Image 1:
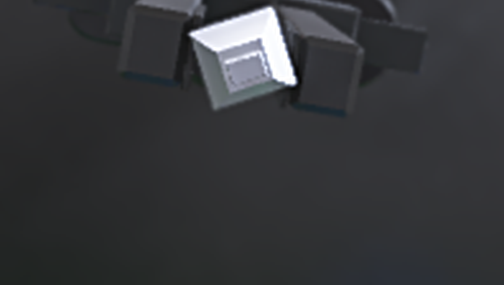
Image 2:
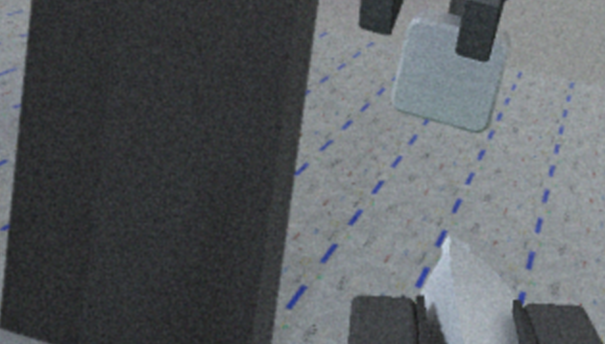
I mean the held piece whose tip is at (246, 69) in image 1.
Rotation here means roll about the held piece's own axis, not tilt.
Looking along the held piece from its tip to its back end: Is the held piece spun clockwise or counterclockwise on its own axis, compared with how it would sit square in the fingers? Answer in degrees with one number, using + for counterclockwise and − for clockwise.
28
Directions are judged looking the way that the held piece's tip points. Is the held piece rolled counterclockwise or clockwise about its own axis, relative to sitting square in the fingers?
Clockwise
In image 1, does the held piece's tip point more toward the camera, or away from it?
Toward
